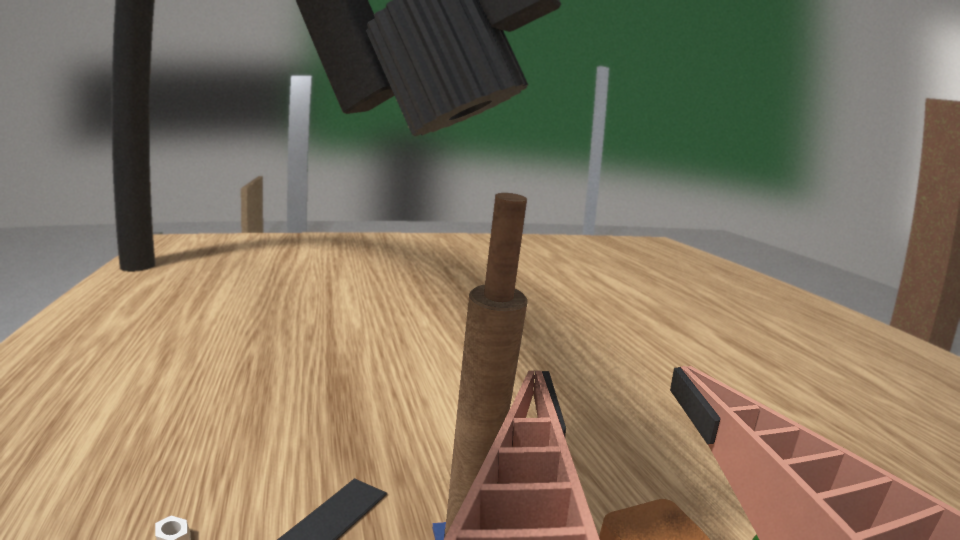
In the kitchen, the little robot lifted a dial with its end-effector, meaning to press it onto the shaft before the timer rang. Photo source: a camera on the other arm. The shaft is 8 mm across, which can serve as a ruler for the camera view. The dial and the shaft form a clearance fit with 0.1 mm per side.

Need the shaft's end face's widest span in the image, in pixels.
32
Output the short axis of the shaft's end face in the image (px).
8
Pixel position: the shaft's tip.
(511,196)
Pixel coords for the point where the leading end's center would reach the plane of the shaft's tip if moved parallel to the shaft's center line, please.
(458,233)
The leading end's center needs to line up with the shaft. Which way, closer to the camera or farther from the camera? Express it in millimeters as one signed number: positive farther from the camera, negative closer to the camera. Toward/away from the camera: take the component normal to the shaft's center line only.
31.7
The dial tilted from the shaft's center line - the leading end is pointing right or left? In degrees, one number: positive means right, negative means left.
30
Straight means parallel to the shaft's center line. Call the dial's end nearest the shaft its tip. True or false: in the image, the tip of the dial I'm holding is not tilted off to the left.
True
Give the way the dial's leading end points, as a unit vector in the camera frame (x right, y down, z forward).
[0.40, 0.90, 0.17]
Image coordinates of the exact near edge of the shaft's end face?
(511,201)
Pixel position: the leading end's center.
(470,110)
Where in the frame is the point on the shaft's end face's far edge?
(511,192)
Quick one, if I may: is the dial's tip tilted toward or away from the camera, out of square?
Toward
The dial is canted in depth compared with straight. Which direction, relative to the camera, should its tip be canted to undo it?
Away from the camera
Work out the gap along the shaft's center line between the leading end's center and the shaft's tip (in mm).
23.2
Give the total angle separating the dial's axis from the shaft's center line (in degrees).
32
